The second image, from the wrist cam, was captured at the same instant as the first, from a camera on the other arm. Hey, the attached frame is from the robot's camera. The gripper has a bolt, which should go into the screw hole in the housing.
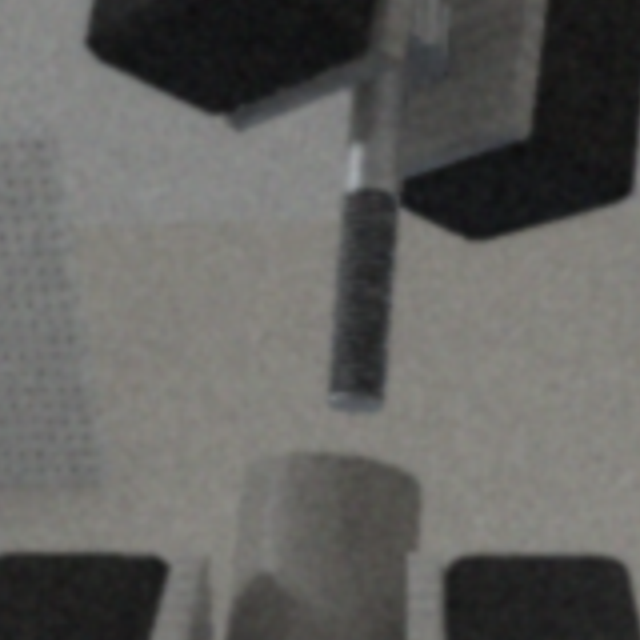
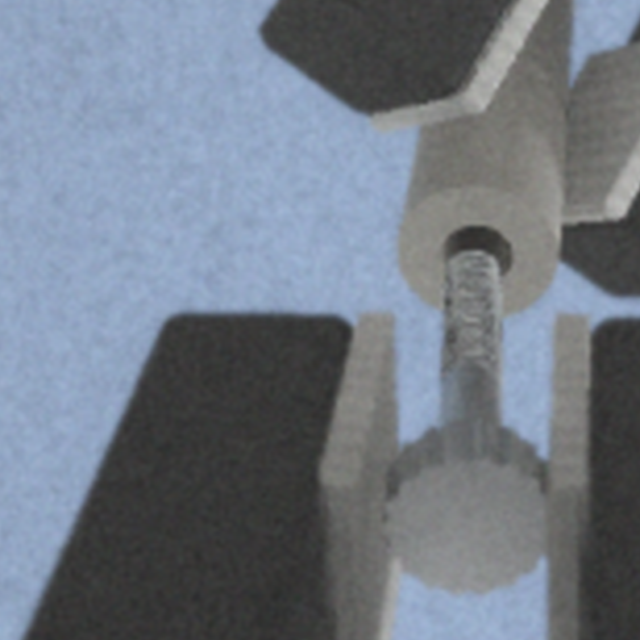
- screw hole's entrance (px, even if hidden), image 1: (332, 485)
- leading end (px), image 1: (355, 406)
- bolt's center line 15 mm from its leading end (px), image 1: (371, 191)
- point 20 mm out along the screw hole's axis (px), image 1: (354, 212)
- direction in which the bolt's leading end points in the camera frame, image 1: [-0.05, 0.97, -0.25]
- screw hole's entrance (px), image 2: (477, 255)
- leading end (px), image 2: (472, 273)
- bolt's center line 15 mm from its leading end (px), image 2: (471, 396)
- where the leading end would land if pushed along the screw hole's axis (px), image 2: (478, 233)
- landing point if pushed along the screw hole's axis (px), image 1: (350, 478)
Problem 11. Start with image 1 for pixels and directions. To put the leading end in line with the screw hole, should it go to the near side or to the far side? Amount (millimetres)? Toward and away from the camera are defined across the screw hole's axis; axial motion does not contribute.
far side, 1.6 mm
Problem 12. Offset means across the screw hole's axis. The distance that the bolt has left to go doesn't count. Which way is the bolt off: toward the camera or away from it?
Toward the camera, 1.6 mm.
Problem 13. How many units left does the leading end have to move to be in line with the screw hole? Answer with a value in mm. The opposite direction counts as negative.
1.1
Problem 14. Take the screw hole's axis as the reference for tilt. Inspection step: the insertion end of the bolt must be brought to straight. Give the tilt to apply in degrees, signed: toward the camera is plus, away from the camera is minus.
6°
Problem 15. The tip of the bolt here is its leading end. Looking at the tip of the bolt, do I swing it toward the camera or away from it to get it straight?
Toward
